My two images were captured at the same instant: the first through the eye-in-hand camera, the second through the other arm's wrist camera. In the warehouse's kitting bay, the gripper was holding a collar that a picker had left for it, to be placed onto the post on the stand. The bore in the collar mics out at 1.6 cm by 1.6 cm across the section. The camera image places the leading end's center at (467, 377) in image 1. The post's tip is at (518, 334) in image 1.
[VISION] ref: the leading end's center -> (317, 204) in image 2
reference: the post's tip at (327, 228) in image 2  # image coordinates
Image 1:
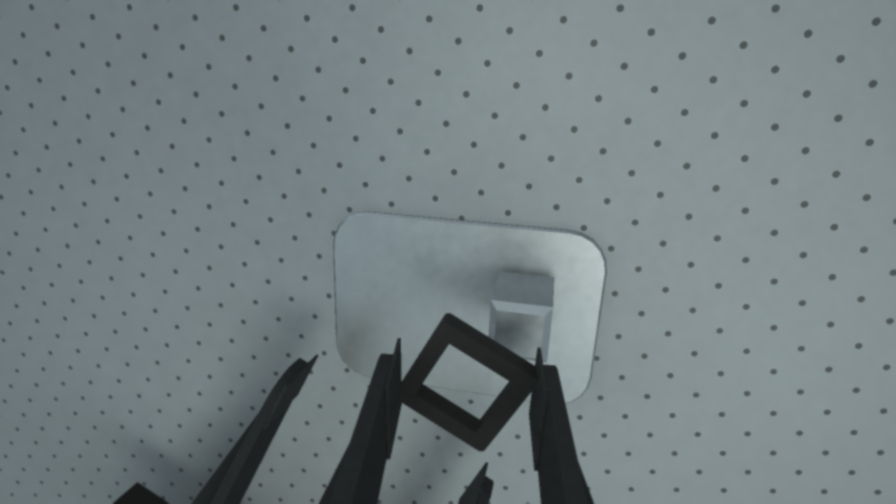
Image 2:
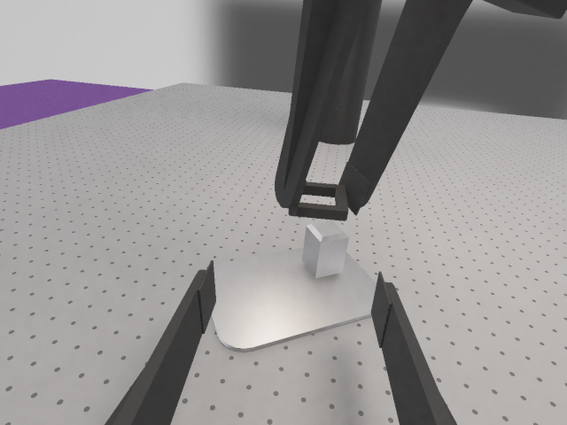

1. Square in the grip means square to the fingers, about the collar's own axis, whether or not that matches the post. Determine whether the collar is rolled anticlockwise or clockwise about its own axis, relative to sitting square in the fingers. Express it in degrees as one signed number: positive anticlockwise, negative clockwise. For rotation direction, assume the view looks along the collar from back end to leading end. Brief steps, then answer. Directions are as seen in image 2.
Across its leading end, its midline runs from (290, 201) to (344, 207)
Square in the fingers, that would run from (292, 208) to (341, 200)
So it's rolled about 27° clockwise
Answer: -27

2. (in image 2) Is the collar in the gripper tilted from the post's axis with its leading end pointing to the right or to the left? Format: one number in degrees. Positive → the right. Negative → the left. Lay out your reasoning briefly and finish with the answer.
Leading end at (317, 204)
10 mm back along its center line: (319, 184)
If it were straight, that would be at (320, 183)
The difference has a component of 0.1 px to the left
At about 2.37 px/mm, that's 0.1 / 2.37 = 0.0 mm
Its back end leans asin(0.0 / 10) = 0° that way
Answer: 0

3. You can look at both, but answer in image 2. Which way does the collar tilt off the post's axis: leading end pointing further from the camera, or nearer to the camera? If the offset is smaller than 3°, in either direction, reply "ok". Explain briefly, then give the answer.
Leading end at (317, 204)
10 mm back along its center line: (319, 184)
If it were straight, that would be at (320, 183)
The difference has a component of 0.4 px nearer to the camera
At about 0.93 px/mm, that's 0.4 / 0.93 = 0.4 mm
Its back end leans asin(0.4 / 10) = 2° that way, so its leading end points further from the camera
Answer: ok

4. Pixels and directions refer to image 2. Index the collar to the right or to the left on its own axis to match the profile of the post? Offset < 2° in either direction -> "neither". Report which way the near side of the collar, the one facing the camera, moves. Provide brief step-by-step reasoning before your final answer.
Across its leading end, its midline runs from (290, 201) to (344, 207)
Matched to the post, that would run from (292, 208) to (341, 200)
So it's rolled about 27° to the left
Answer: Right

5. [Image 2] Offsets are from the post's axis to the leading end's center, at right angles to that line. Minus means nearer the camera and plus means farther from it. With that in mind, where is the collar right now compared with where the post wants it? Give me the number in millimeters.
-8.8 mm

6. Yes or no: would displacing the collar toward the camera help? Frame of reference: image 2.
No

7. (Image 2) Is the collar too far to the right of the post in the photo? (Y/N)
N
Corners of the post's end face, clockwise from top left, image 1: (496, 310), (544, 316), (540, 358), (493, 352)
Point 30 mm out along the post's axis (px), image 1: (506, 402)
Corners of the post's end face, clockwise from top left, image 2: (311, 223), (332, 220), (344, 232), (322, 236)
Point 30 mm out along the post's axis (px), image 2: (336, 170)
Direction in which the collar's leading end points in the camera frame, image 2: [-0.05, 0.85, 0.52]
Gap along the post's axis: 16.4 mm
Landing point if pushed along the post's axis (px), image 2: (313, 235)
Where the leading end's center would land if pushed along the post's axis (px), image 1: (477, 344)
